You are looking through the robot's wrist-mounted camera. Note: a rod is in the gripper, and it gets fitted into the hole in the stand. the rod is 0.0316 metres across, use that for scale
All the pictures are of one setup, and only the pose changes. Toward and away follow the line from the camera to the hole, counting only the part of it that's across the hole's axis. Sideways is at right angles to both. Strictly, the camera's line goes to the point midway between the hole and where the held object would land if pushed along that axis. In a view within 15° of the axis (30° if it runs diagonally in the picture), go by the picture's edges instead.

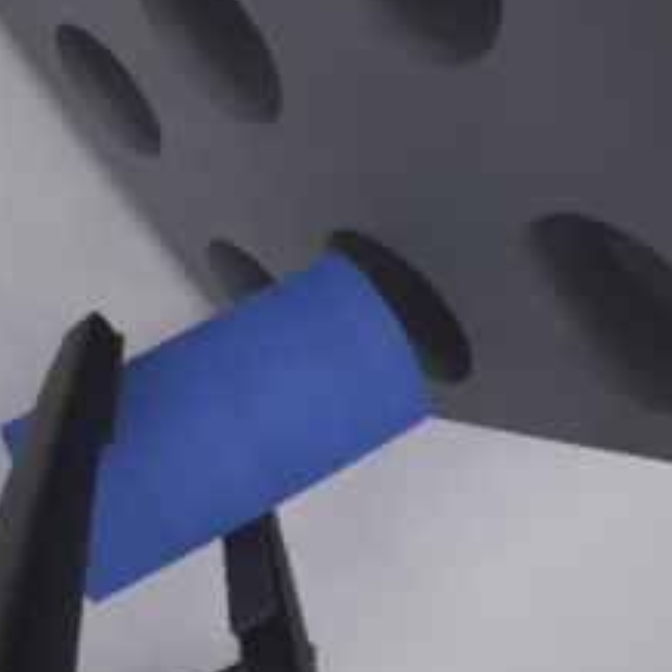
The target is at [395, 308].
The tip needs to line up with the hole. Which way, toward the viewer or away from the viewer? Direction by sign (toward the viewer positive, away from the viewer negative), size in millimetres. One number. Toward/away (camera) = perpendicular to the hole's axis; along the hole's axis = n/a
-3
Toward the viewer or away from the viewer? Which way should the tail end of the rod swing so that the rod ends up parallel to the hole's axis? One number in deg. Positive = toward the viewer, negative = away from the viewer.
5.3
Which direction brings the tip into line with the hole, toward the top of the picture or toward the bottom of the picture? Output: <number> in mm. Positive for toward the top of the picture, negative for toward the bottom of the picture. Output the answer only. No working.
1

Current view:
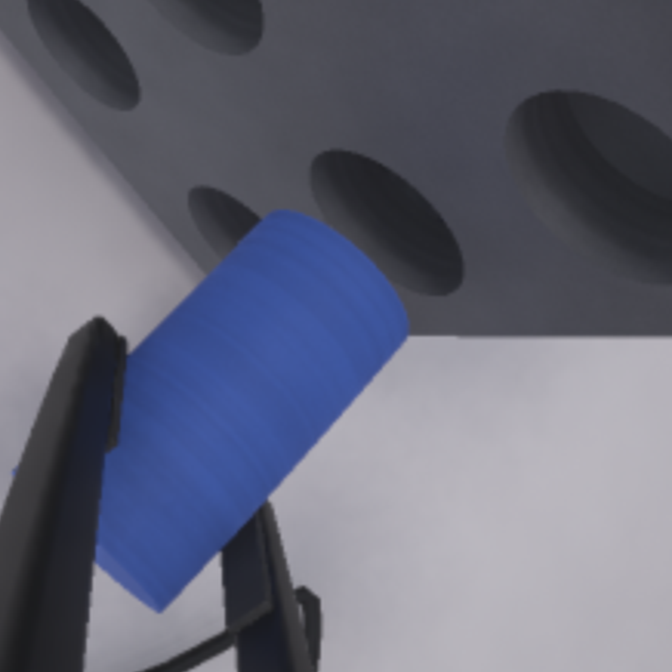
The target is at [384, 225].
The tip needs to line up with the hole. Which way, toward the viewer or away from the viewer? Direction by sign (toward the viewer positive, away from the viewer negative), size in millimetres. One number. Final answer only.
0
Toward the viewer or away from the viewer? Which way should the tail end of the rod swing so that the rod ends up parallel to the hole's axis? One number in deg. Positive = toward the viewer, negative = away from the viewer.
0.0
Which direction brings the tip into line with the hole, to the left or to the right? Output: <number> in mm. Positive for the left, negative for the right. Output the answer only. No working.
0

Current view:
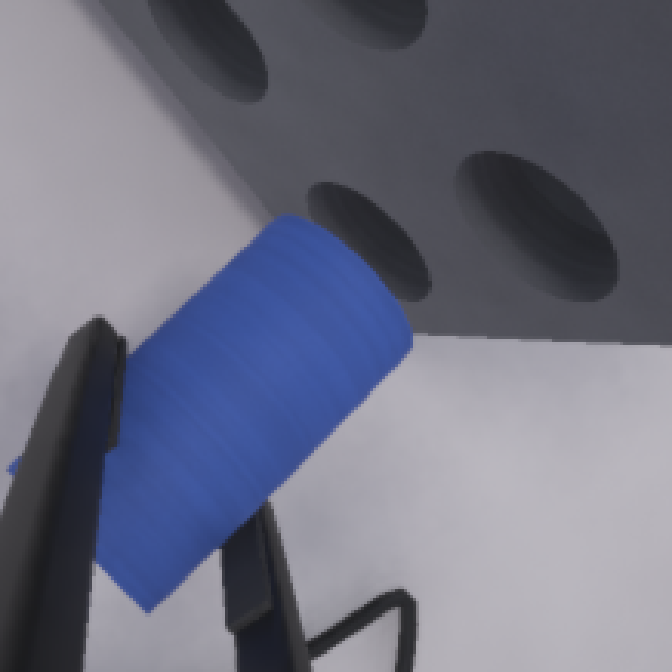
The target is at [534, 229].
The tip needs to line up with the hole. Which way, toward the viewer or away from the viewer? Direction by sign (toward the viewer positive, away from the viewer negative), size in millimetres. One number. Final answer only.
8
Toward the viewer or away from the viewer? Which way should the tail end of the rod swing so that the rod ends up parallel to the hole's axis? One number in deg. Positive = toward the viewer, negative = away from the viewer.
2.4
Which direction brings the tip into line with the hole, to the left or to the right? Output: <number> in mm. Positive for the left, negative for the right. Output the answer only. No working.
-18

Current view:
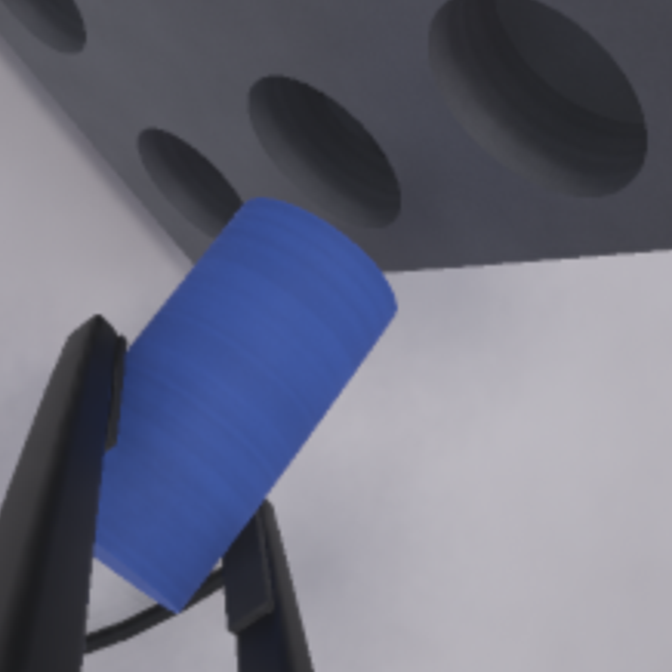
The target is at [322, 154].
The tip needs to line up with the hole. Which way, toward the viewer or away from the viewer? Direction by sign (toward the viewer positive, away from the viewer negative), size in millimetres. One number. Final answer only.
2
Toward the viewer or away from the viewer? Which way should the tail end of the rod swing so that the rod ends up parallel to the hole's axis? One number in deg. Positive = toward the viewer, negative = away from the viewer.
0.8
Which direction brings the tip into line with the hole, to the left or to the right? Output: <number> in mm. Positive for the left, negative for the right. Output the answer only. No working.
12

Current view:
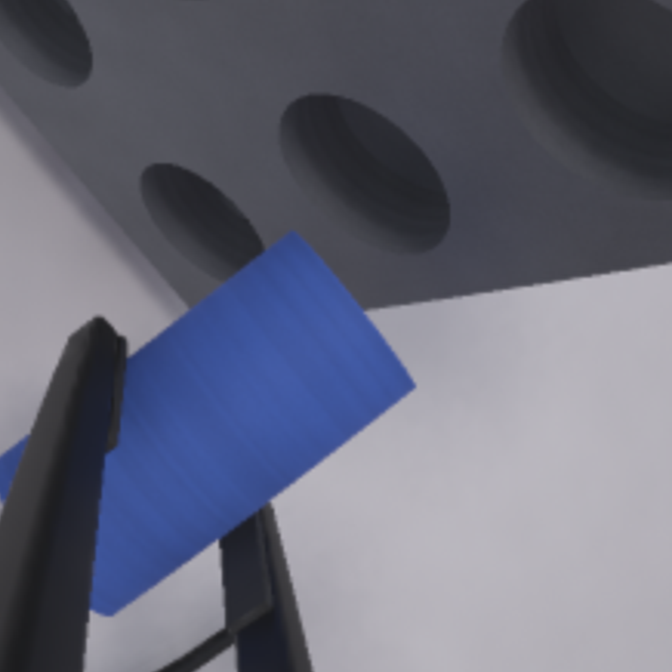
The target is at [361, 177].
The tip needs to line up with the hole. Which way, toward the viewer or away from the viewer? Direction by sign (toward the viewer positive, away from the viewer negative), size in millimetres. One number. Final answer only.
2
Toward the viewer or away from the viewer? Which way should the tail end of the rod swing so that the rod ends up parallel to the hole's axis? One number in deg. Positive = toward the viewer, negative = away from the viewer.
25.7
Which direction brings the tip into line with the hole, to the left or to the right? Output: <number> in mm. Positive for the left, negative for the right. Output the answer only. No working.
13

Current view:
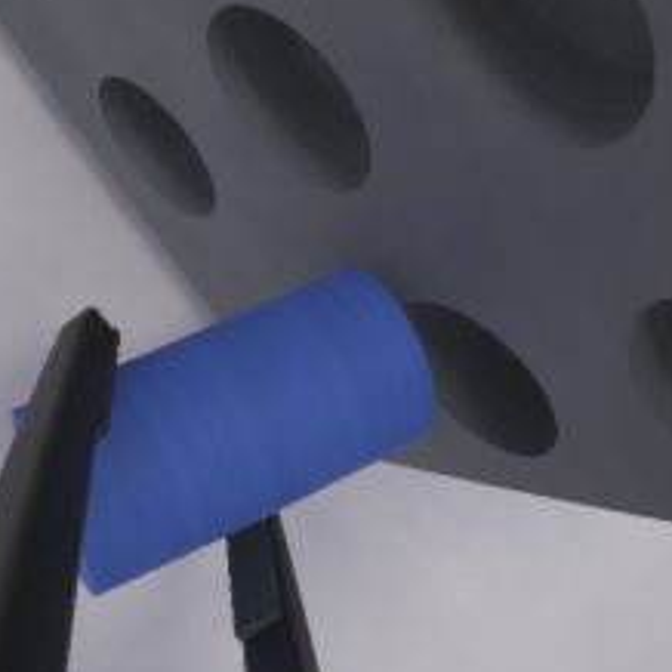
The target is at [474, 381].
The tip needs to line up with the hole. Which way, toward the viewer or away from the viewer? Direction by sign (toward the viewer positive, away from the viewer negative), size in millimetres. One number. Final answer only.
8
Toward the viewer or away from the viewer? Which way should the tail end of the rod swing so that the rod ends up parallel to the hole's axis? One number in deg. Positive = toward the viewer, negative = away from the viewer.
-2.6
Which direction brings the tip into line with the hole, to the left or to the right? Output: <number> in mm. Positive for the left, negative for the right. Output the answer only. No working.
-14

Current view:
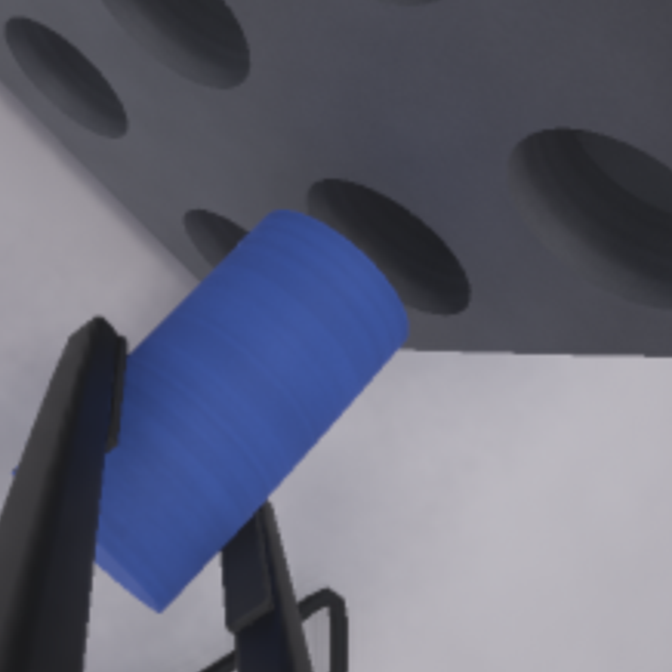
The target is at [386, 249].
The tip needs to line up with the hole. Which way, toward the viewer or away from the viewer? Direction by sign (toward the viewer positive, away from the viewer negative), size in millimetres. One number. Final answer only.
1
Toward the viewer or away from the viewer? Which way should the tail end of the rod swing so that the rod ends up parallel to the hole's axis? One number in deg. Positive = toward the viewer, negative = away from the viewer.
-2.0
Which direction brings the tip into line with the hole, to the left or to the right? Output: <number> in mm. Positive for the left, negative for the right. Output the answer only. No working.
-4

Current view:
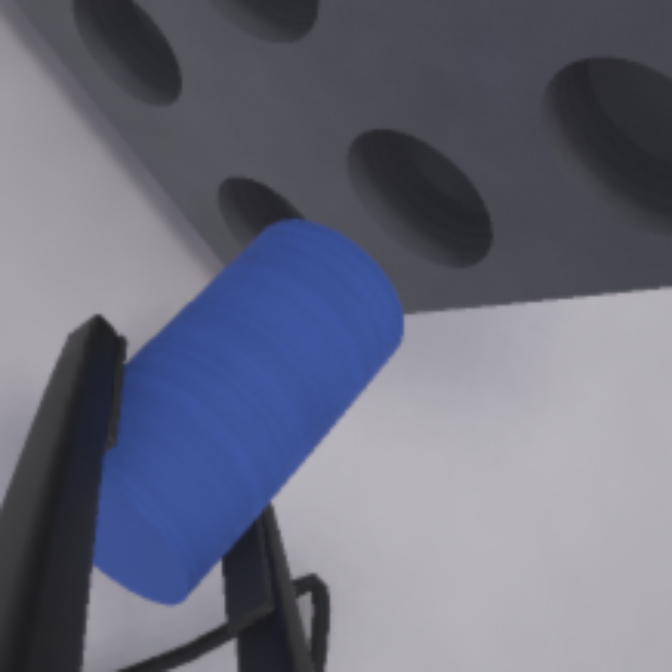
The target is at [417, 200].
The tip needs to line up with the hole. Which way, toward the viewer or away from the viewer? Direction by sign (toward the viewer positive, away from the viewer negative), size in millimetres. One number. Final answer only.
-3
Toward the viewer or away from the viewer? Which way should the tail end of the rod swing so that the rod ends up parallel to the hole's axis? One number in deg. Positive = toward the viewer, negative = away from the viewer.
-10.1
